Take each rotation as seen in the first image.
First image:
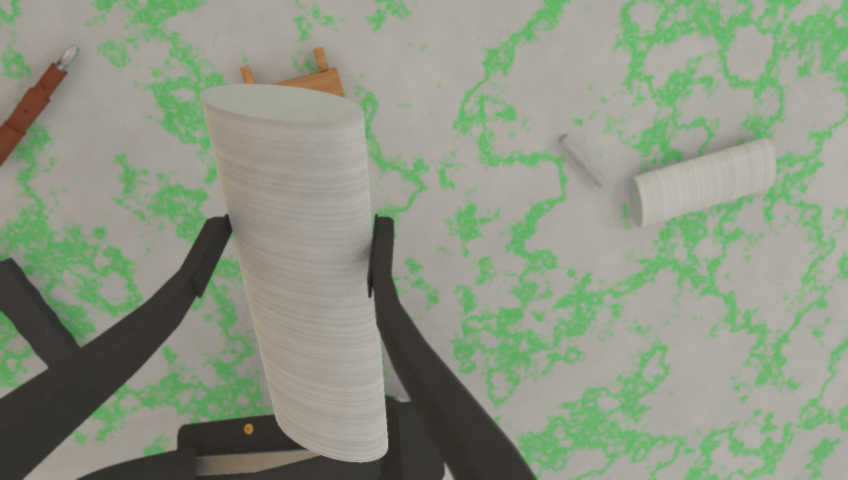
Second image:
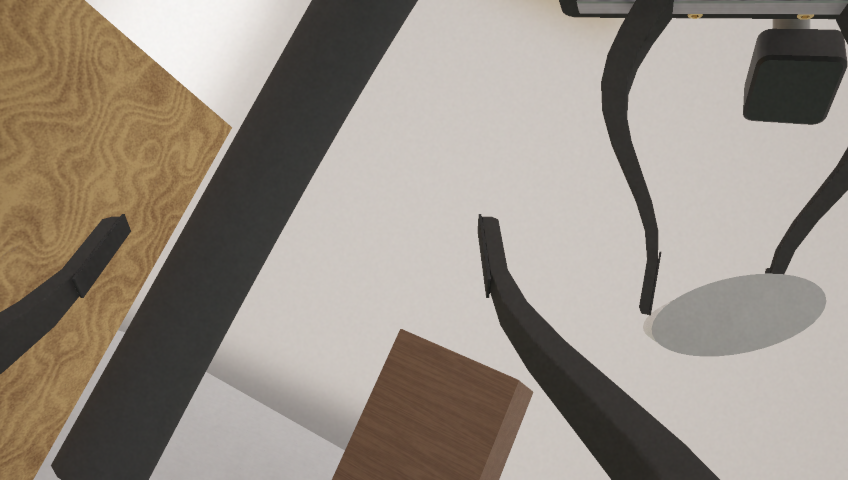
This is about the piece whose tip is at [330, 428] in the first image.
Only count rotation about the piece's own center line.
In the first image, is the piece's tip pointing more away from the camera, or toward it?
away

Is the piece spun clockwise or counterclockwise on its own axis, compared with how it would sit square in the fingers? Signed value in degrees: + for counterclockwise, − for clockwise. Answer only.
-26
